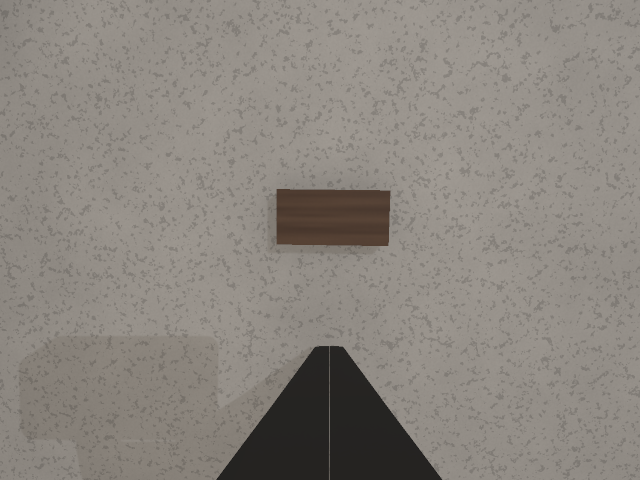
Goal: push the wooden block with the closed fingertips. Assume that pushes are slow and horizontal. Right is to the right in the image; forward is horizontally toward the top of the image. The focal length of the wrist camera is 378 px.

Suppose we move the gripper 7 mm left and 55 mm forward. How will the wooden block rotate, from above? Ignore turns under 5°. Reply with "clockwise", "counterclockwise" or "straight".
clockwise

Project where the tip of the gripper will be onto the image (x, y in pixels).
(310, 208)

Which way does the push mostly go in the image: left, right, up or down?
up
